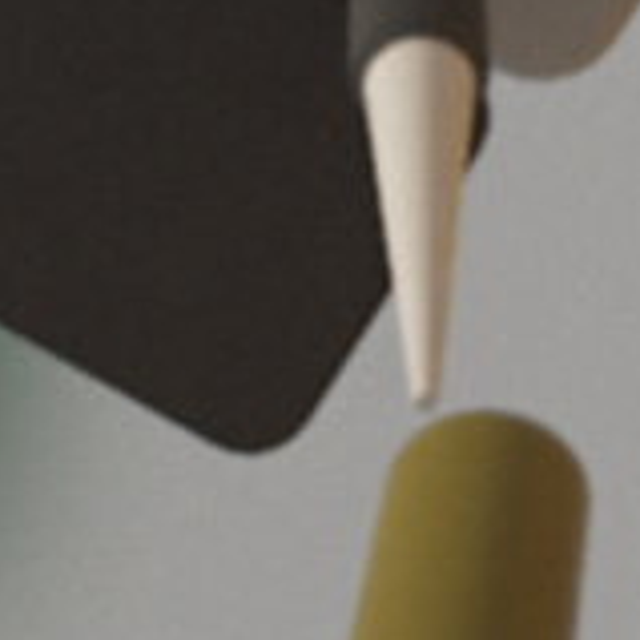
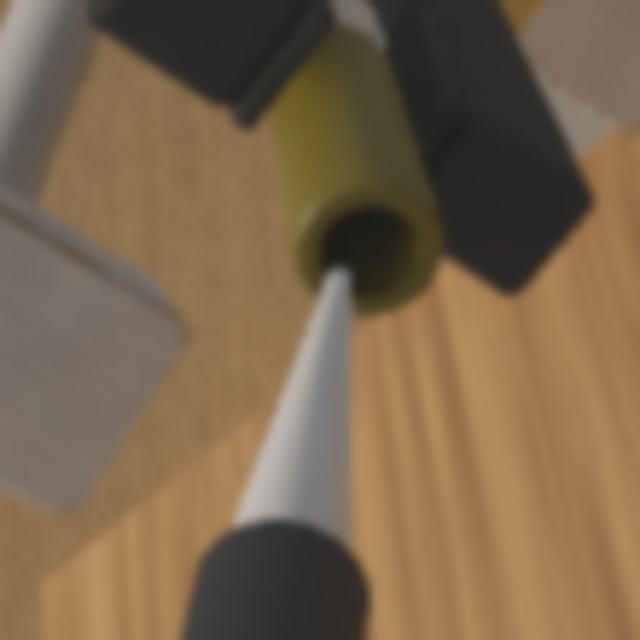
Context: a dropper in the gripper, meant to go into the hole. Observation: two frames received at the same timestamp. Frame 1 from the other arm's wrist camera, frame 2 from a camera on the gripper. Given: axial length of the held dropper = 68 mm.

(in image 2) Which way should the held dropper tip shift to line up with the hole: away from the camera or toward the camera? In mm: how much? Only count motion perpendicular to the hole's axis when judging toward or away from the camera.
3.4 mm away
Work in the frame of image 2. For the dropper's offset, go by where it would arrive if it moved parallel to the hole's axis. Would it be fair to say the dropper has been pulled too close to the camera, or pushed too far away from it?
pulled
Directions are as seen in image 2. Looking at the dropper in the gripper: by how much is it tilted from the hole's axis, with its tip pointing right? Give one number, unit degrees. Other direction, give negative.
10.6
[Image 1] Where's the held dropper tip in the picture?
(426, 401)
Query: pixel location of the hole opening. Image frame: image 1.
(488, 495)
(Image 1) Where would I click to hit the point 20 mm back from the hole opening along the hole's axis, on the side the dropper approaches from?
(524, 277)
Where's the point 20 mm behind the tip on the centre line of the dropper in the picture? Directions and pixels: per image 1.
(421, 162)
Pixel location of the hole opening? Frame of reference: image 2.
(368, 252)
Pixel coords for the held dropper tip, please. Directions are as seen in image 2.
(339, 279)
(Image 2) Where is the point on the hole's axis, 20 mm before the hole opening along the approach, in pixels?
(408, 419)
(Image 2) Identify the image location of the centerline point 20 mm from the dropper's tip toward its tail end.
(302, 482)
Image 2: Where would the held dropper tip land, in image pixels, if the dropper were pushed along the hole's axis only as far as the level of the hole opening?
(325, 210)
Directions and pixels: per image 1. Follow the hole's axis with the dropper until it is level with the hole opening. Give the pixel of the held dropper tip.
(403, 511)
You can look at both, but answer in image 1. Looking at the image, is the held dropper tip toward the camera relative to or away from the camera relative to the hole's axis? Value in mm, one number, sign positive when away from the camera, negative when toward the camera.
1.5
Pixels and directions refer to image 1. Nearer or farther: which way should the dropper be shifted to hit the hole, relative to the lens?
Nearer
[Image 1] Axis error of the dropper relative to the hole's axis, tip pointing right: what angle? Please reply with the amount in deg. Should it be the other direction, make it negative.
8.2
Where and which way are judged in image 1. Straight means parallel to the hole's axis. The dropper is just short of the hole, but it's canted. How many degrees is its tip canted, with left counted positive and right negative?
-8.2°
